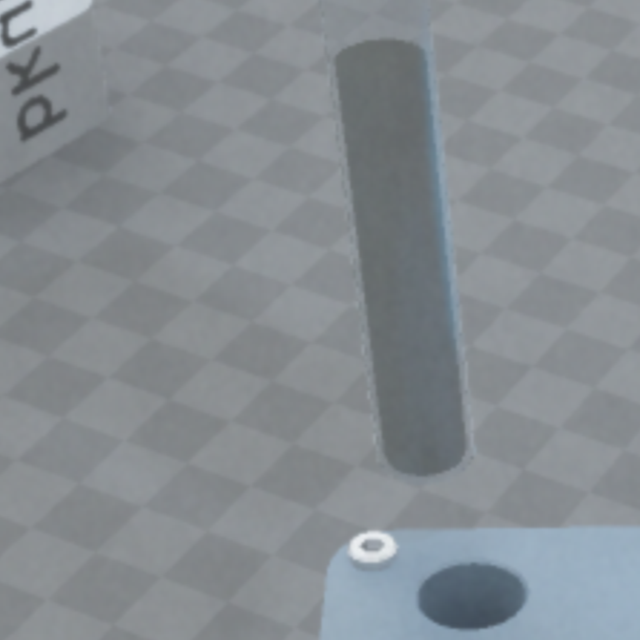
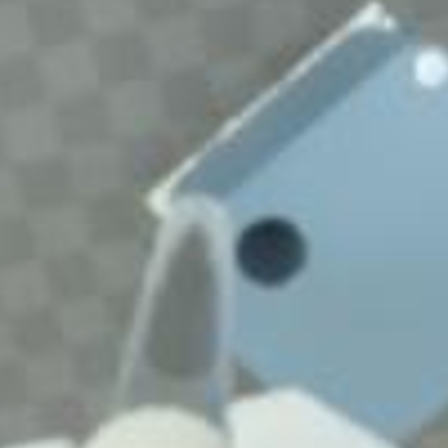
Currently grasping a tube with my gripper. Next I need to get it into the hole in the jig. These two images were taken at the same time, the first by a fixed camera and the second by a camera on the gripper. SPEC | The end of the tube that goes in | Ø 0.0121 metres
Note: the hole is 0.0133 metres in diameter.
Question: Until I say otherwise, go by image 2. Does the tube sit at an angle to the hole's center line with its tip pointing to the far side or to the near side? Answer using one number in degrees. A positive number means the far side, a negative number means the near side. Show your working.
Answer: Tip at (196, 227)
50 mm back along its center line: (182, 328)
If it were straight, that would be at (209, 331)
The difference has a component of 9.1 px to the near side
At about 7.44 px/mm, that's 9.1 / 7.44 = 1.2 mm
Its tail end leans asin(1.2 / 50) = 1° that way, so its tip points to the far side
Answer: 1
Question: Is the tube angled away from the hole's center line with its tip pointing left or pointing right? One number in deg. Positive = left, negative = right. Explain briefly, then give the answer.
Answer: Tip at (196, 227)
50 mm back along its center line: (182, 328)
If it were straight, that would be at (209, 331)
The difference has a component of 25.2 px left
At about 7.94 px/mm, that's 25.2 / 7.94 = 3.2 mm
Its tail end leans asin(3.2 / 50) = 4° that way, so its tip points right
Answer: -4
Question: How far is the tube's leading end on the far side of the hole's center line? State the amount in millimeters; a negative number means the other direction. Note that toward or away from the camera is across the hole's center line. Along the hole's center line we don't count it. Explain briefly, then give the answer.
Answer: Image 2: tip at (196, 227), hole at (271, 253)
Image 1: tip at (426, 461), hole at (471, 593)
Let g be the gap along the axis, d the offset away from image 2's camera, and s the offset to the right in image 2
s ≈ -11.7 mm
In image 2 it looks -8.4 mm out along the axis: 0.3 g + 0.95 d + 0.1 s = -8.4
In image 1 it looks 16.9 mm out along the axis: 0.78 g - 0.54 d - 0.32 s = 16.9
Solving: g = 9.5 mm, d = -10.6 mm
Answer: -10.6
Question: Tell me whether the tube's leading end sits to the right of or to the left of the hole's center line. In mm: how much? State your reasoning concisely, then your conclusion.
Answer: Tip at (196, 227), hole at (271, 253)
Gap along the axis ≈ 9.5 mm
Pushed straight in, it lands at (194, 213)
Its miss has a component of 64.7 px left
Scale that way ≈ 5.51 px/mm
Offset = 64.7 / 5.51 = 11.7 mm
Answer: left, 11.7 mm
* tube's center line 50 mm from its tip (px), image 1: (384, 93)
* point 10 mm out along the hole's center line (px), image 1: (468, 529)
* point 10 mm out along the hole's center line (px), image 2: (276, 269)
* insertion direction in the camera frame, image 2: [0.02, -0.42, 0.91]
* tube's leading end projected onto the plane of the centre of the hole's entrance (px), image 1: (430, 521)
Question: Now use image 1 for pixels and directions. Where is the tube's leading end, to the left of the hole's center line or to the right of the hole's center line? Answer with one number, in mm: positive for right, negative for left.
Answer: -4.5
